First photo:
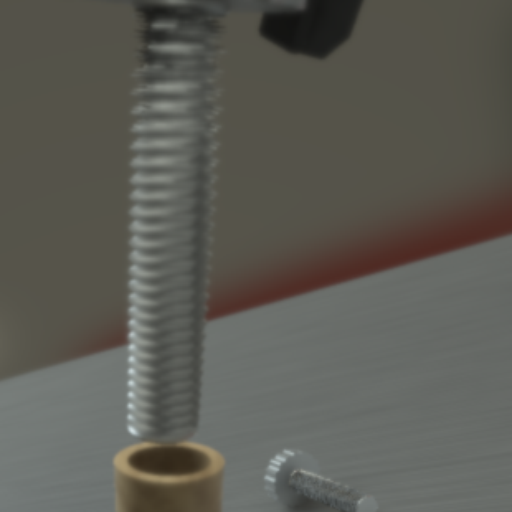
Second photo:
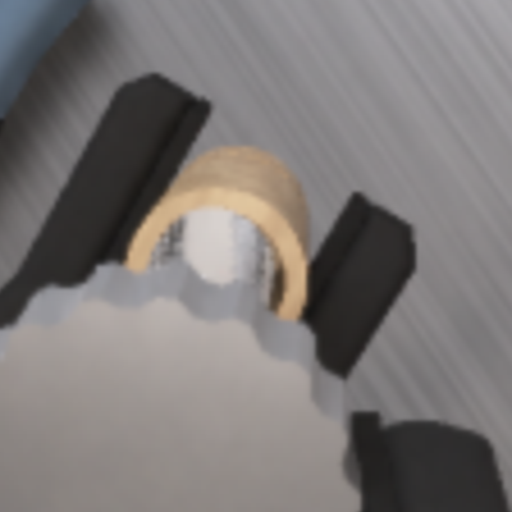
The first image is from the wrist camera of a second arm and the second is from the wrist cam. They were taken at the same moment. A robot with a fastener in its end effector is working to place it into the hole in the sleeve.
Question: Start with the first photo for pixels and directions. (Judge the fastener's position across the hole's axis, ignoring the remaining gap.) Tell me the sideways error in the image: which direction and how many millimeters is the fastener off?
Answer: Left, 0.7 mm

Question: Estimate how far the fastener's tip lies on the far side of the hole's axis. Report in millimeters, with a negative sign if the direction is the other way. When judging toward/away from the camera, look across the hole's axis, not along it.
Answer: 1.2

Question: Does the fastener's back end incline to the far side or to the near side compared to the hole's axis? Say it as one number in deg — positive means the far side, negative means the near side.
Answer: -6.3

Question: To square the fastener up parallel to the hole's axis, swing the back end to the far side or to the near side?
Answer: Far side

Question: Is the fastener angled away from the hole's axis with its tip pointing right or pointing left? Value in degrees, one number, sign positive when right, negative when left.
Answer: -2.2

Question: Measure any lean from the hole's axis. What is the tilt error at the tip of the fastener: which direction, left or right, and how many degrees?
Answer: Left, 2.2°
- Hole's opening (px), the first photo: [169, 460]
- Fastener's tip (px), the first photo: [163, 429]
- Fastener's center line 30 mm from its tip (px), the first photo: [177, 101]
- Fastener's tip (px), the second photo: [213, 265]
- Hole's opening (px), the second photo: [215, 280]
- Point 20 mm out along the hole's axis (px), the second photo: [197, 331]
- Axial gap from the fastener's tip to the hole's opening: 3.1 mm
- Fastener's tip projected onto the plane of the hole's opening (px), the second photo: [215, 258]
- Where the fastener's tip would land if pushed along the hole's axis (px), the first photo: [162, 455]

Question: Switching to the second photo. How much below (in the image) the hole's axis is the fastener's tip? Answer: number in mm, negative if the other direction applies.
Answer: -1.4

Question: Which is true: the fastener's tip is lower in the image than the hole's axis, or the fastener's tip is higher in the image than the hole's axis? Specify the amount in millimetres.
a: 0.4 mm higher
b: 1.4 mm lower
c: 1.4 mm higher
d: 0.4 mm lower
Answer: c
